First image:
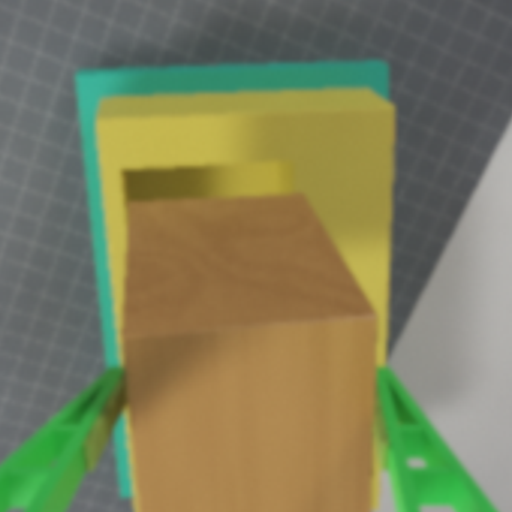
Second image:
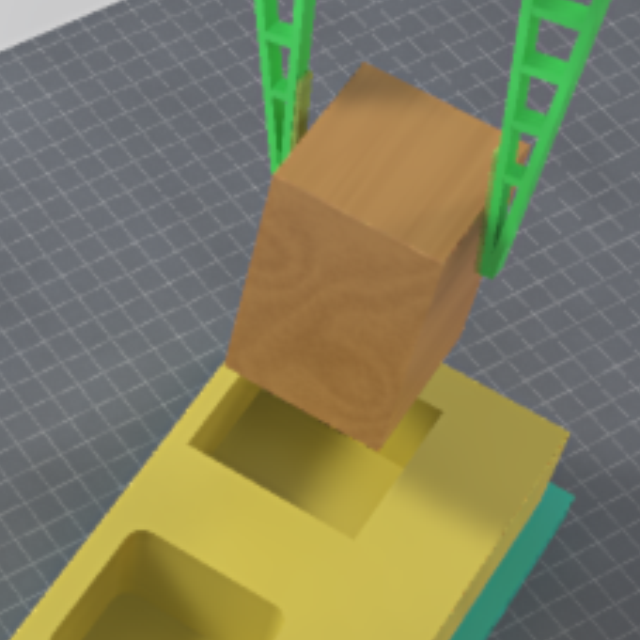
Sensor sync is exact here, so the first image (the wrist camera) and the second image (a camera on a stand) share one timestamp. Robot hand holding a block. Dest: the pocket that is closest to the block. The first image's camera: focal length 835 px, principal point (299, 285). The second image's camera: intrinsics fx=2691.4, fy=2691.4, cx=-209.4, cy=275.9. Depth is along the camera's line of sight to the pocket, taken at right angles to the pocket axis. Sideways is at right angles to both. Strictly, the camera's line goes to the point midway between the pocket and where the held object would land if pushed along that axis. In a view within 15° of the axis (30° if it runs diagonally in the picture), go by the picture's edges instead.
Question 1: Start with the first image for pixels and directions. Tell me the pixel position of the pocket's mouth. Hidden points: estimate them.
(212, 245)
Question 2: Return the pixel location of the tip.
(220, 277)
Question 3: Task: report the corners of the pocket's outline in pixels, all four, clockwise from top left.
(120, 169), (293, 160), (295, 314), (135, 327)
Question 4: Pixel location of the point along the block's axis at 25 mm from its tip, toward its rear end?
(230, 320)
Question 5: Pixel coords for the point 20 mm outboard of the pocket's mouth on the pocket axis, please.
(218, 272)
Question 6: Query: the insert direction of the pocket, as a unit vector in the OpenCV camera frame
[-0.17, -0.38, 0.91]
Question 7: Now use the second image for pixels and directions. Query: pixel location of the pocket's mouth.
(316, 427)
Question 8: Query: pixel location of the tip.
(342, 352)
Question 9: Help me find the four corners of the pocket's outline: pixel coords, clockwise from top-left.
(280, 321), (443, 411), (354, 540), (186, 444)
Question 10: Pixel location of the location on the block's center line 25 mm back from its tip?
(362, 288)
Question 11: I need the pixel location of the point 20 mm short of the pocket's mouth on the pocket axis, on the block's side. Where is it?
(330, 380)
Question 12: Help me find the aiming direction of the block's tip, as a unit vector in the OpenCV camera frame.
[-0.02, 0.61, 0.79]
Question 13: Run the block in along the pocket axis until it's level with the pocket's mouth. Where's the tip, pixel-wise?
(320, 421)
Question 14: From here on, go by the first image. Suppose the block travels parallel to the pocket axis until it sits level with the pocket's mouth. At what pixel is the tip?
(212, 238)
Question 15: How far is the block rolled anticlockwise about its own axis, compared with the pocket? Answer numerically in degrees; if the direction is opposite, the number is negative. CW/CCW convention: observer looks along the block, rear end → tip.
0
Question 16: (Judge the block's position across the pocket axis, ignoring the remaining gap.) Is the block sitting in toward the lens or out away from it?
in
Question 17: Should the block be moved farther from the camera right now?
Yes
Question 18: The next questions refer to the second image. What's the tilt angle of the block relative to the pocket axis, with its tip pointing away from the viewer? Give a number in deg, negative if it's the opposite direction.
0
